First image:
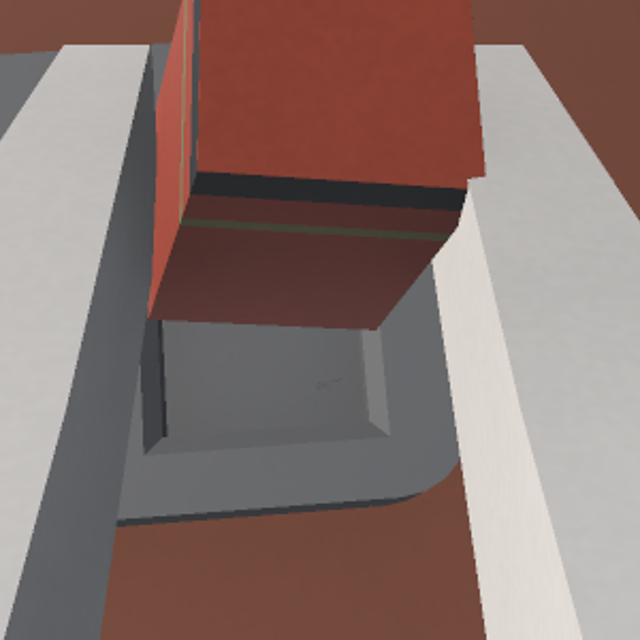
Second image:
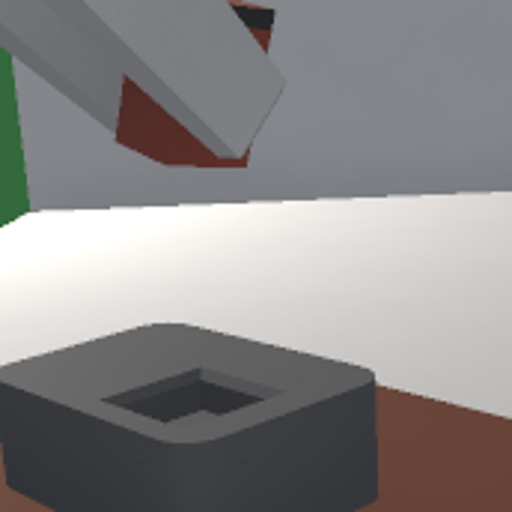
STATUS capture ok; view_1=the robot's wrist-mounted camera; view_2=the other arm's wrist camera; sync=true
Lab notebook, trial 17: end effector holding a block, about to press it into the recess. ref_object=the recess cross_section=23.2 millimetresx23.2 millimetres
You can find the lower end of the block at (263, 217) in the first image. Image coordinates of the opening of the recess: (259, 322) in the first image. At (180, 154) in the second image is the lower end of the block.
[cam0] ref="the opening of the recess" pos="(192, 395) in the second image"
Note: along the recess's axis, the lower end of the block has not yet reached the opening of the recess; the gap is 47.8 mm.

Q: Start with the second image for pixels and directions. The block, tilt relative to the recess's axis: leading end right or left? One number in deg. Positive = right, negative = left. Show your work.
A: Leading end at (180, 154)
10 mm back along its center line: (188, 100)
If it were straight, that would be at (176, 99)
The difference has a component of 12.9 px right
At about 5.4 px/mm, that's 12.9 / 5.4 = 2.4 mm
Its top leans asin(2.4 / 10) = 14° that way, so its leading end points left
Answer: -14
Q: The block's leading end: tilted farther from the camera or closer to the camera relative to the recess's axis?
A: farther
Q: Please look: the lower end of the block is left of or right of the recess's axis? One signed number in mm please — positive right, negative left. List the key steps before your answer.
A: Leading end at (180, 154), recess at (192, 395)
Gap along the axis ≈ 47.8 mm
Pushed straight in, it lands at (199, 396)
Its miss has a component of 7.1 px right
Scale that way ≈ 4.95 px/mm
Offset = 7.1 / 4.95 = 1.4 mm
Answer: 1.4
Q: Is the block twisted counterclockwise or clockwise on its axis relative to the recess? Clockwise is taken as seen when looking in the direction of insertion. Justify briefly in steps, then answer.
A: Across its leading end, its midline runs from (140, 153) to (218, 155)
Matched to the recess, that would run from (142, 154) to (216, 154)
So it's rolled about 4° clockwise
Answer: clockwise
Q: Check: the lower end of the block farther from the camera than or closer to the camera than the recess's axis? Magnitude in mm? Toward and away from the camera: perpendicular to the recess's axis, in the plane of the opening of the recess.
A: 0.5 mm closer
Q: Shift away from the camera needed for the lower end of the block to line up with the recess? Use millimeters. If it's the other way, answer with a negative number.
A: 0.5
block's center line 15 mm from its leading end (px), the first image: (299, 138)
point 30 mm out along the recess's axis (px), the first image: (252, 271)
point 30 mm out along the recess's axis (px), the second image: (180, 248)
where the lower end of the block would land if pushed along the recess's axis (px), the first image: (270, 314)
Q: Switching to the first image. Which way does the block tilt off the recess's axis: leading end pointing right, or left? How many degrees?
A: 11 degrees left
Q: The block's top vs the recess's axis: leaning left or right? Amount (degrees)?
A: 11 degrees right
